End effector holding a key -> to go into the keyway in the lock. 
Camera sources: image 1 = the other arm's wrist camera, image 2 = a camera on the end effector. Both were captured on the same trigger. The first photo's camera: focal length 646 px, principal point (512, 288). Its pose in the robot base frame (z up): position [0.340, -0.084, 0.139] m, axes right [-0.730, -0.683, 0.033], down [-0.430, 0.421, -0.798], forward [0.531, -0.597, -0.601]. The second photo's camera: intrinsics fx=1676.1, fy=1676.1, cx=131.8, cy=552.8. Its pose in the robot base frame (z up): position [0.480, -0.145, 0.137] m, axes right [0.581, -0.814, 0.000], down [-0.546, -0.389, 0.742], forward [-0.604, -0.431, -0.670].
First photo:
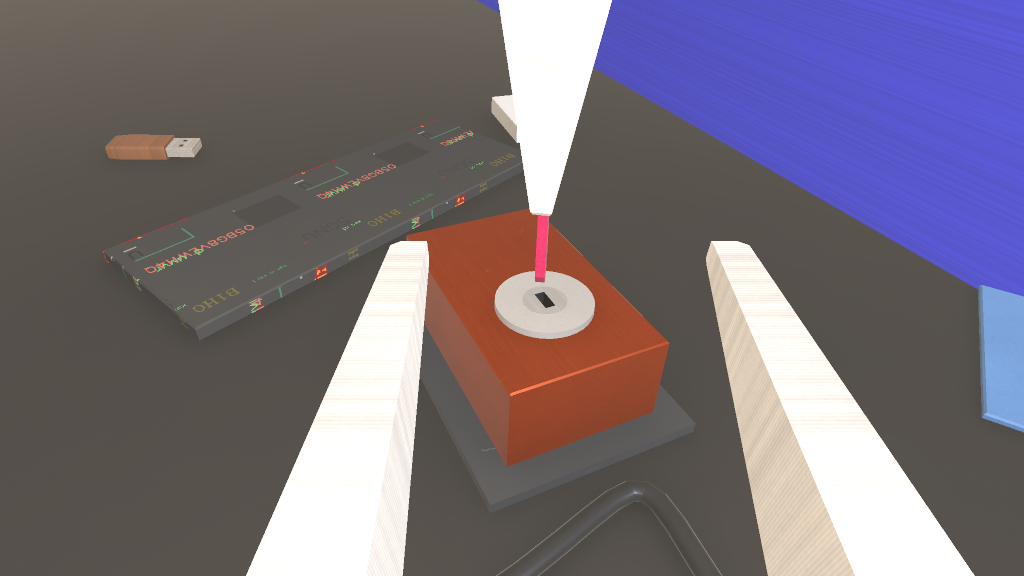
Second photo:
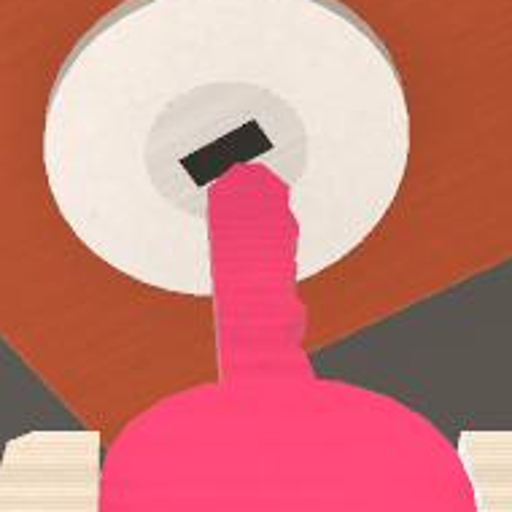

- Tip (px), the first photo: (540, 280)
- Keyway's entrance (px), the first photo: (544, 299)
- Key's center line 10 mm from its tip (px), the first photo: (542, 248)
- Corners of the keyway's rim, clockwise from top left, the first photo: (534, 294), (543, 291), (555, 305), (545, 308)
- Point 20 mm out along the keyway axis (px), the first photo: (549, 237)
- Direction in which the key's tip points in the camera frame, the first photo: [-0.02, 0.81, 0.59]
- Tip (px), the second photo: (247, 177)
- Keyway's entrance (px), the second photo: (226, 153)
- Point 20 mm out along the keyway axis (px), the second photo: (237, 328)
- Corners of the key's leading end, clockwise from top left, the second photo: (235, 162), (261, 162), (259, 192), (234, 192)
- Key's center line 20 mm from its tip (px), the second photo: (267, 361)
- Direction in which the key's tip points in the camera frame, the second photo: [-0.02, -0.73, 0.68]
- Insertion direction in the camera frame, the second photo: [0.00, -0.74, 0.67]
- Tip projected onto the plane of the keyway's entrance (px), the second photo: (244, 134)
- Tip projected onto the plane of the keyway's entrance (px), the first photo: (538, 296)

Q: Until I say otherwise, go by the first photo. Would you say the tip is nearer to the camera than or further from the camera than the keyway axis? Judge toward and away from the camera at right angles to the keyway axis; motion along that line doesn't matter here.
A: Further

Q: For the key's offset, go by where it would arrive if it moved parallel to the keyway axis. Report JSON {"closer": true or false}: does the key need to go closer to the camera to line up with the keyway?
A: {"closer": true}

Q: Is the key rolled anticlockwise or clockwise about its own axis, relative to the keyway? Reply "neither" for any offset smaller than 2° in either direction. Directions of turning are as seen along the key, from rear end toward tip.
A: Clockwise

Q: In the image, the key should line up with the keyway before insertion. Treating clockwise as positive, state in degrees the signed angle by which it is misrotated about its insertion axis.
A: +33°

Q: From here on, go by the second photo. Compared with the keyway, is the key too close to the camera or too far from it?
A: Too close

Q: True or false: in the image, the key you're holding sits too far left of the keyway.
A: False

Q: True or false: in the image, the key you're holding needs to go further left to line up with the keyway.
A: True
